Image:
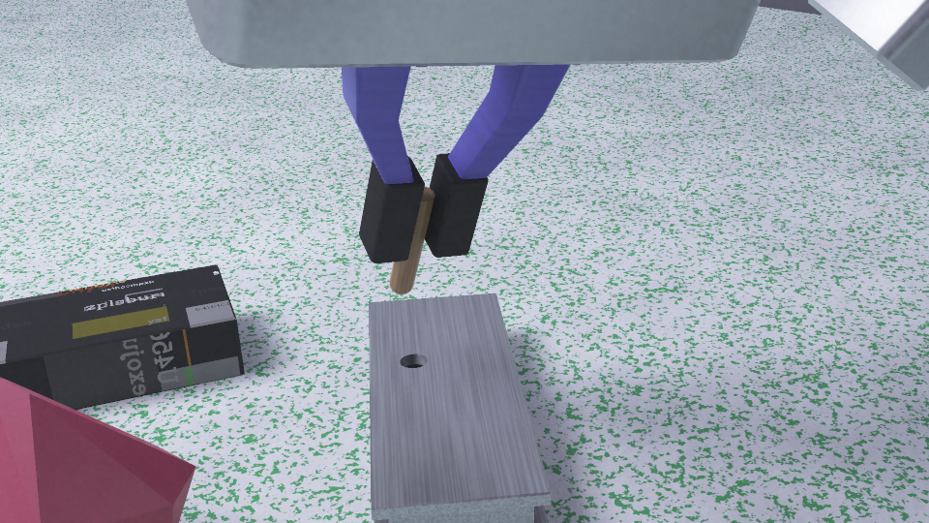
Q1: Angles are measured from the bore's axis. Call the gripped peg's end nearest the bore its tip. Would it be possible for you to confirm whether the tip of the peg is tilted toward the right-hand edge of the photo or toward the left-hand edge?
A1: It is tilted toward the left-hand edge.
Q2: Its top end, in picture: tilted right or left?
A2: right
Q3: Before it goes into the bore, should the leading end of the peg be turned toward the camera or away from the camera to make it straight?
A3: toward
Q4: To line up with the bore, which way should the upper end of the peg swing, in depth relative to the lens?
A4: Away from the lens
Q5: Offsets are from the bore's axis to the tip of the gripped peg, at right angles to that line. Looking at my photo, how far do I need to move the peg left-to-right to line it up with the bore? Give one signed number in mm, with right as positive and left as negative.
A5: +2.5 mm
